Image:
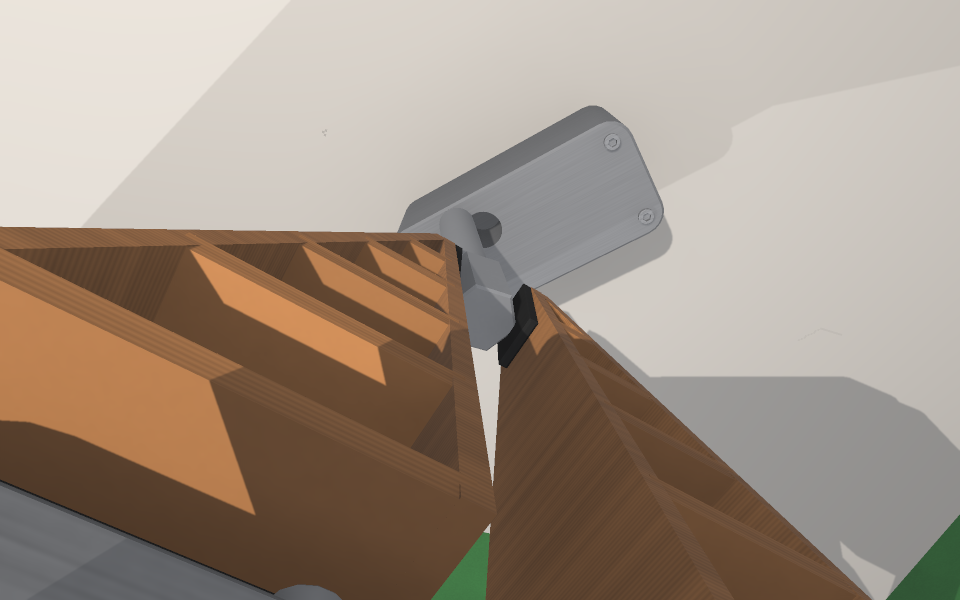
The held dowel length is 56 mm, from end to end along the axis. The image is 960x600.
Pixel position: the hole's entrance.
(483, 230)
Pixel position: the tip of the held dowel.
(456, 223)
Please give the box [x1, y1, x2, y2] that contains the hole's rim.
[464, 211, 502, 248]
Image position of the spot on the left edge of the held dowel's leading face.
(442, 222)
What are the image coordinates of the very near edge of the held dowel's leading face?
(457, 210)
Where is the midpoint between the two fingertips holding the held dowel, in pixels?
(479, 286)
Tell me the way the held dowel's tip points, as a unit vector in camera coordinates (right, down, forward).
[-0.12, -0.43, 0.89]
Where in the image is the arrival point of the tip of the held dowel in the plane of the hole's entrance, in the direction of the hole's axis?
(456, 222)
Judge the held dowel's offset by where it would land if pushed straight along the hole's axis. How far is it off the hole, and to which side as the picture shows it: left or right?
7.5 mm to the left
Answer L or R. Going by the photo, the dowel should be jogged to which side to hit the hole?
R
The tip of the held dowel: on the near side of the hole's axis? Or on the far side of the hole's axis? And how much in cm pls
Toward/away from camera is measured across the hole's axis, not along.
0.16 cm to the near side
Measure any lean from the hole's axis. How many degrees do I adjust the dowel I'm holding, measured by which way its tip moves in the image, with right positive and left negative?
8°
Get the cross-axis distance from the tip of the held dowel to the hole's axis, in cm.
0.77
